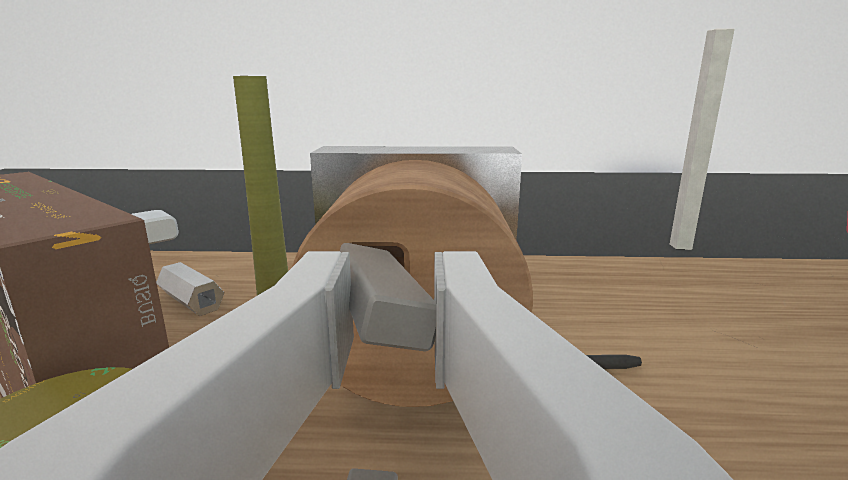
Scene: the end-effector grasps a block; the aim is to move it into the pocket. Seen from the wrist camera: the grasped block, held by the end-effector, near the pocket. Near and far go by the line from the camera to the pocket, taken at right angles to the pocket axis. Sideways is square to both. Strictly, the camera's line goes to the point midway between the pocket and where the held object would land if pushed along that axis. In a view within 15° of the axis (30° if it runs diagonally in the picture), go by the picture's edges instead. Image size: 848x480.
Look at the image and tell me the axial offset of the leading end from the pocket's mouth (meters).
0.0027 m

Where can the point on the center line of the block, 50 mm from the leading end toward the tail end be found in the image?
[397, 316]

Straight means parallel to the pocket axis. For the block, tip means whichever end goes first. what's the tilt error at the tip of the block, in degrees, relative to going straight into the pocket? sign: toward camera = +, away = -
-13°

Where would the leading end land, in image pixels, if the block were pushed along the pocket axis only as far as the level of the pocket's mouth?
[364, 259]

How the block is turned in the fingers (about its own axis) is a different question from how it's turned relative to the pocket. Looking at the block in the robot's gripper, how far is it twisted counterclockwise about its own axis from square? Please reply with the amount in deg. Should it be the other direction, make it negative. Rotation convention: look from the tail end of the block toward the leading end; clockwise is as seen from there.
-15

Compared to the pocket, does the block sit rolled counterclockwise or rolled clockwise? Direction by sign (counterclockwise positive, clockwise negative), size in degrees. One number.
-16

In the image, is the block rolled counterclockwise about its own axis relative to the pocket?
no

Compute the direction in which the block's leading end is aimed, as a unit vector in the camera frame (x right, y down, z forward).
[-0.27, -0.19, 0.94]

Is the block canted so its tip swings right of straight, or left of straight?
Left

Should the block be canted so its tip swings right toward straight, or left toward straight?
Right

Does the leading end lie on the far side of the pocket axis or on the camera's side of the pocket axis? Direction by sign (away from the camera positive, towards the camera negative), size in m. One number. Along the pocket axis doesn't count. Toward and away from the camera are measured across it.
-0.0012

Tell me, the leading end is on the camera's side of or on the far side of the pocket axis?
camera's side

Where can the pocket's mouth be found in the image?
[375, 266]

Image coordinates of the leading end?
[362, 262]

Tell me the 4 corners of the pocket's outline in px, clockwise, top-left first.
[345, 247], [403, 248], [404, 285], [347, 284]
